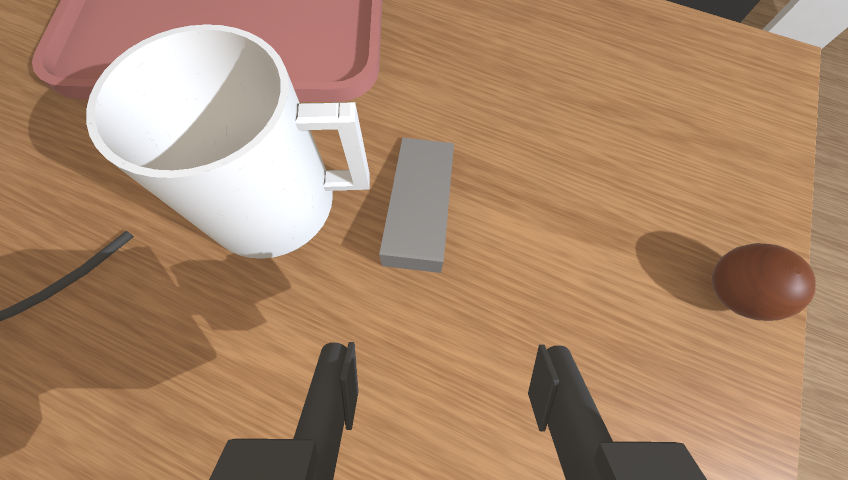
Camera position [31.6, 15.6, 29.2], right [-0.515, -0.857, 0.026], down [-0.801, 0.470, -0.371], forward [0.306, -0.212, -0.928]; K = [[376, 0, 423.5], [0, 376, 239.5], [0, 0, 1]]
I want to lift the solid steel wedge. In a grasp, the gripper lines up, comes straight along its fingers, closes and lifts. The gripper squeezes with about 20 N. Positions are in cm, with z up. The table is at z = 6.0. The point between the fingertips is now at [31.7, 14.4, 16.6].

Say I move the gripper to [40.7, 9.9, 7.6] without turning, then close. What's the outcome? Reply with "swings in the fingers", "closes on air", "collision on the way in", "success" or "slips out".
success

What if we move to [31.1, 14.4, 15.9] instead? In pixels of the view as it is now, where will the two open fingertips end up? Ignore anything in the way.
[366, 382] and [536, 384]

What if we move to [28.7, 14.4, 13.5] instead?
[405, 443] and [555, 444]

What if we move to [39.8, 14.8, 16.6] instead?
[247, 179] and [395, 183]

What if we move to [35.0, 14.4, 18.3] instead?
[297, 263] and [482, 266]
